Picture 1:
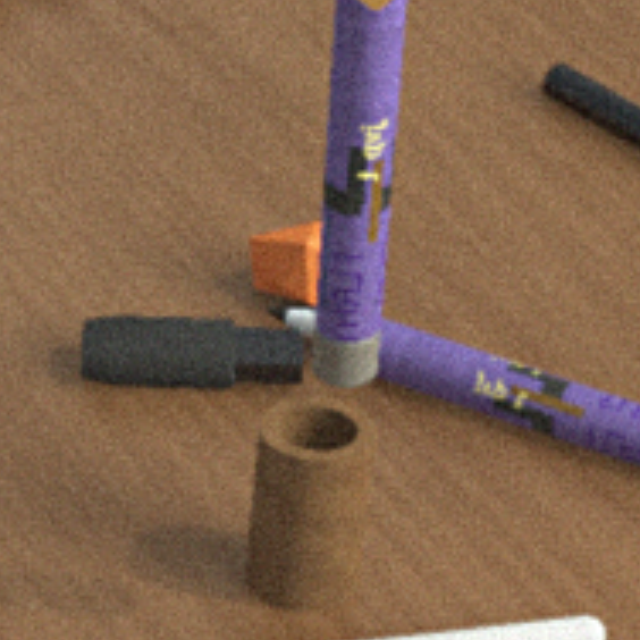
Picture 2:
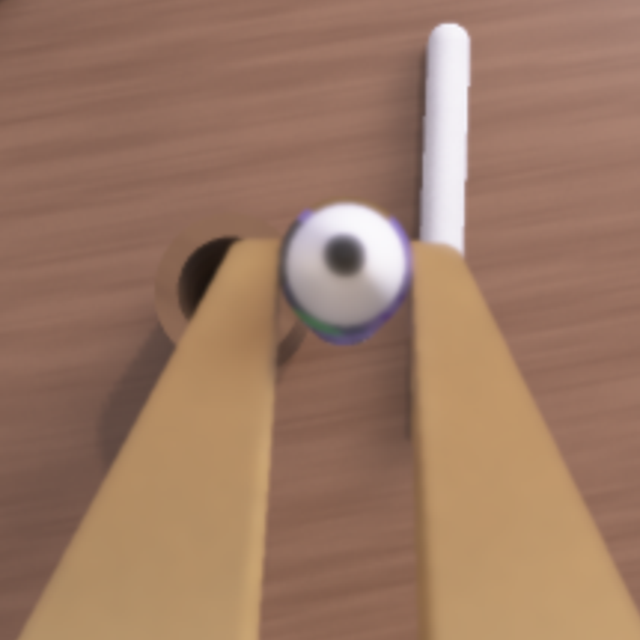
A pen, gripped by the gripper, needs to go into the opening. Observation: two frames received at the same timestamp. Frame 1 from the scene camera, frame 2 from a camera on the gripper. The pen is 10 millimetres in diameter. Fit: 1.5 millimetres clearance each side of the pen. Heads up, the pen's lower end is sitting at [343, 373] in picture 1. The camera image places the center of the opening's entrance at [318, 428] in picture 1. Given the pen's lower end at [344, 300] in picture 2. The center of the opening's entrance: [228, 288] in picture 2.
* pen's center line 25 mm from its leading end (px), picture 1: [354, 233]
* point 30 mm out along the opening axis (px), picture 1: [336, 265]
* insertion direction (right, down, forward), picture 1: [-0.02, 0.76, 0.65]
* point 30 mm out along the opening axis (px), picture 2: [204, 263]
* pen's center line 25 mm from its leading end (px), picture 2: [344, 291]
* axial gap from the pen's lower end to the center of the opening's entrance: 20 mm
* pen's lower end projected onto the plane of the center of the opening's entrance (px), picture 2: [348, 314]
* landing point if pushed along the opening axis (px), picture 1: [331, 482]
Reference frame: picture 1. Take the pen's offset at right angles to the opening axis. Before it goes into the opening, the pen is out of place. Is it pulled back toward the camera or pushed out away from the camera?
Pulled back
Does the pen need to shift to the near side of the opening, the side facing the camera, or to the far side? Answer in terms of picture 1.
far
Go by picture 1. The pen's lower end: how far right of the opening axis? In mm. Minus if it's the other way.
3
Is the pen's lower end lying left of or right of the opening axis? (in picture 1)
right
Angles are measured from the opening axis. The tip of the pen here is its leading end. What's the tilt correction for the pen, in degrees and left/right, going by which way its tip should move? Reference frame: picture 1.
2° left
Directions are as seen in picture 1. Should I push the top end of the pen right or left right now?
Right
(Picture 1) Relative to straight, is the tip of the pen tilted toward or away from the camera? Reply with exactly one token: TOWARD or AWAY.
AWAY
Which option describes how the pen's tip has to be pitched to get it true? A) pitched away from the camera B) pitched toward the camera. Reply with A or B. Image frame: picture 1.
B
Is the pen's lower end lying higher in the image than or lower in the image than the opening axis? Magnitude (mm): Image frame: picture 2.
3 mm lower
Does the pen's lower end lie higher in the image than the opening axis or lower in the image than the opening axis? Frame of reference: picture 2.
lower
